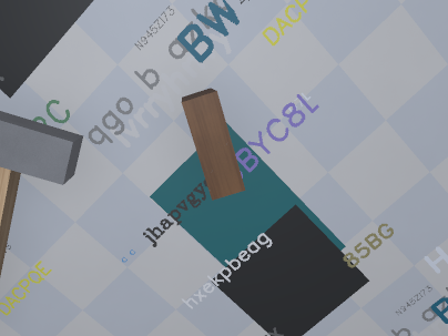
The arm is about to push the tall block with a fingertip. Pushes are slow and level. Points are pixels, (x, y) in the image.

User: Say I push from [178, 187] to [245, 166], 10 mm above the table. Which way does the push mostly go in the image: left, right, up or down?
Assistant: right

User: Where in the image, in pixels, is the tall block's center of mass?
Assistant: [211, 140]

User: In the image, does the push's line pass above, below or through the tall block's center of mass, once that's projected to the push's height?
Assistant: Below it

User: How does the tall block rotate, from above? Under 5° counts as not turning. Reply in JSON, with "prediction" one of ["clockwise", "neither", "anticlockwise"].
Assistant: {"prediction": "anticlockwise"}
